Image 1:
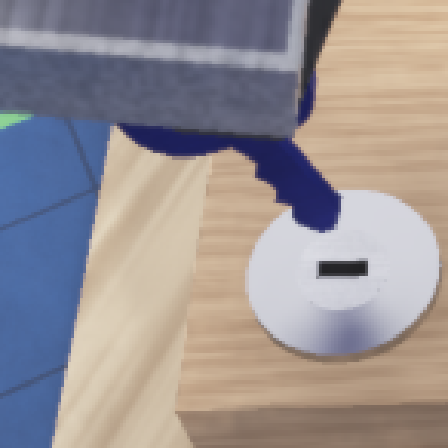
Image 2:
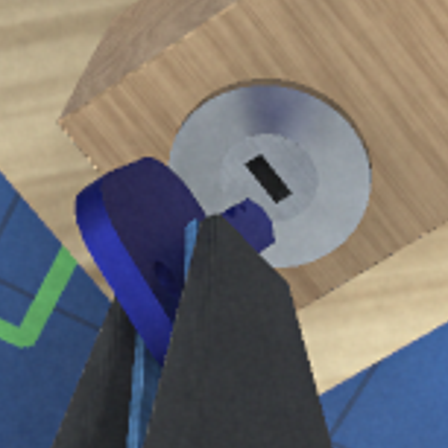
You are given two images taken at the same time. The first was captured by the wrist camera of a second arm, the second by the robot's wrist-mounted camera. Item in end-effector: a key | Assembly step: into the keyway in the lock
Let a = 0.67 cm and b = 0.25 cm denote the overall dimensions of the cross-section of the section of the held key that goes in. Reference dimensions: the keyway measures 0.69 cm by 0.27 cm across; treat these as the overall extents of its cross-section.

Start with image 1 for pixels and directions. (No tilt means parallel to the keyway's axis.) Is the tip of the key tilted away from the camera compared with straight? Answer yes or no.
no
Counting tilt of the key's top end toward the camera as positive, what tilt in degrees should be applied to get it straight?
8°
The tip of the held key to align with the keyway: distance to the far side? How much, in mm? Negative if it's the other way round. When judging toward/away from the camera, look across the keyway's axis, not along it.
0.1
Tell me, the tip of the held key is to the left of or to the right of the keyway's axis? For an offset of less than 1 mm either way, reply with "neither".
neither
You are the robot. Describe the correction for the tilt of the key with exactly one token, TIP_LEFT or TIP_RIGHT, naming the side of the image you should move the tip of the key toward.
TIP_LEFT
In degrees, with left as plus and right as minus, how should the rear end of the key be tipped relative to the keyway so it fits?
-18°
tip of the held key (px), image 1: x=329, y=223
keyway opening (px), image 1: x=342, y=269
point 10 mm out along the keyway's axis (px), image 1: x=330, y=228
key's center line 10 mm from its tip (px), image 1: x=289, y=180
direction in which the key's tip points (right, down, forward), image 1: [0.40, 0.55, 0.73]
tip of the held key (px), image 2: x=259, y=219
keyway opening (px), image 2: x=268, y=178
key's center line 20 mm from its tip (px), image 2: x=210, y=250
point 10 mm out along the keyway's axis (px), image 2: x=260, y=214
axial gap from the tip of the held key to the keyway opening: 11.1 mm
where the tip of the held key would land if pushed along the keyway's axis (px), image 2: x=268, y=179
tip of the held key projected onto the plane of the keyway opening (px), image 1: x=343, y=269
